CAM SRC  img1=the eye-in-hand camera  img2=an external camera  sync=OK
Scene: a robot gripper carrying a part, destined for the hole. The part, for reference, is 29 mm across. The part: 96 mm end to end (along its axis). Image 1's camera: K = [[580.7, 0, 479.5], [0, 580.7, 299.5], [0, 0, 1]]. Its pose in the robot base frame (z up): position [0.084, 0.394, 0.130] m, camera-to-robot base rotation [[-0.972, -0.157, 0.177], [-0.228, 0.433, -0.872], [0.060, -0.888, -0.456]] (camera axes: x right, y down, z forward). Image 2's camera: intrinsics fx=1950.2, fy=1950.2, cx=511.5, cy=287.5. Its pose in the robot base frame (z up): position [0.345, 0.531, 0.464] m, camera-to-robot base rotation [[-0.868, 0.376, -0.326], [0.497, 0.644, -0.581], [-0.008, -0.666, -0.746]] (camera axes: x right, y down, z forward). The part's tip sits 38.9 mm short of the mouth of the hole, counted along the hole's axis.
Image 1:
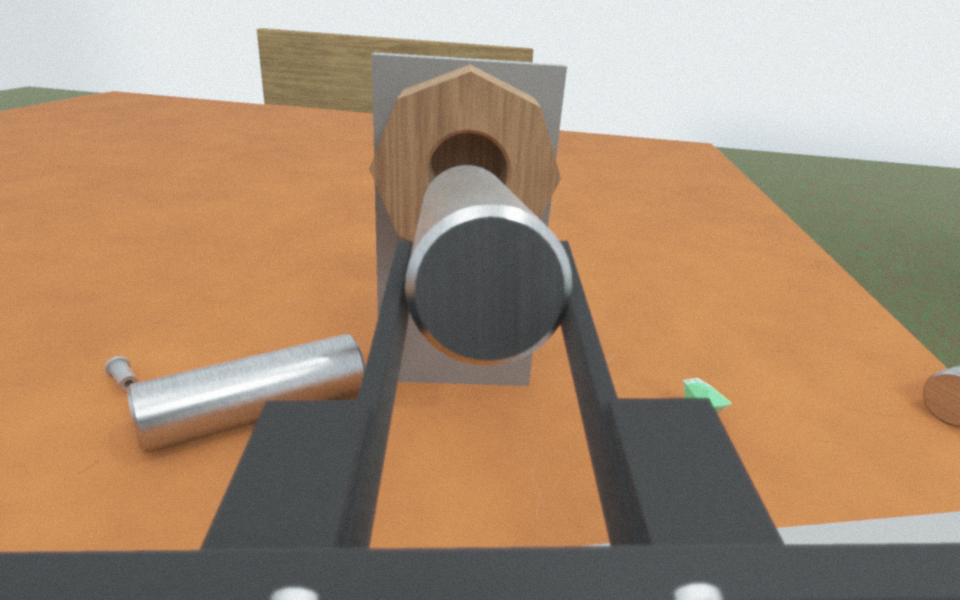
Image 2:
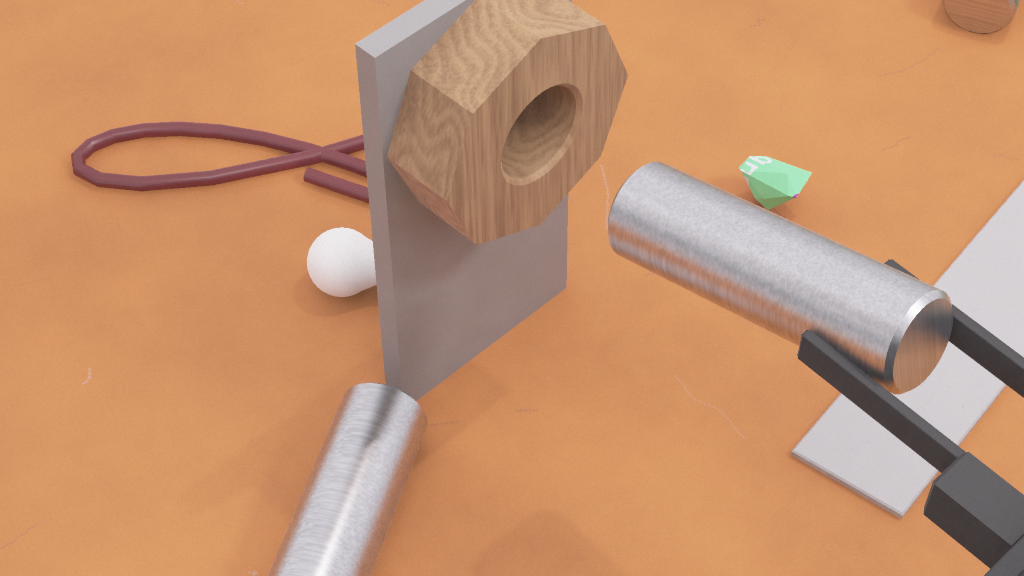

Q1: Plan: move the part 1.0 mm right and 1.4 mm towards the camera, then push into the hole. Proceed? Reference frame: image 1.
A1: Not yet. Swing the part's back end 2.4 degrees left and 10.2 degrees away from the camera, pivoting on its tip. Then make that move, and push it straight in.
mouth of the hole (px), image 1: (468, 174)
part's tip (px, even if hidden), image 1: (466, 209)
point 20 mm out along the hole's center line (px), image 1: (468, 189)
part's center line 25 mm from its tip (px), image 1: (470, 222)
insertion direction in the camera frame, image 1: [-0.03, -0.46, 0.89]
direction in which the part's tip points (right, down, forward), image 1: [-0.06, -0.29, 0.95]
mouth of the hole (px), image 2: (542, 135)
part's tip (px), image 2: (638, 207)
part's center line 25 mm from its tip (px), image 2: (706, 240)
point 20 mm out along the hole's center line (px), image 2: (592, 169)
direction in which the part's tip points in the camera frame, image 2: [-0.71, -0.38, 0.59]
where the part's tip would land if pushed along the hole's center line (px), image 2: (540, 140)
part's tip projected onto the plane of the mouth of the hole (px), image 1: (465, 177)
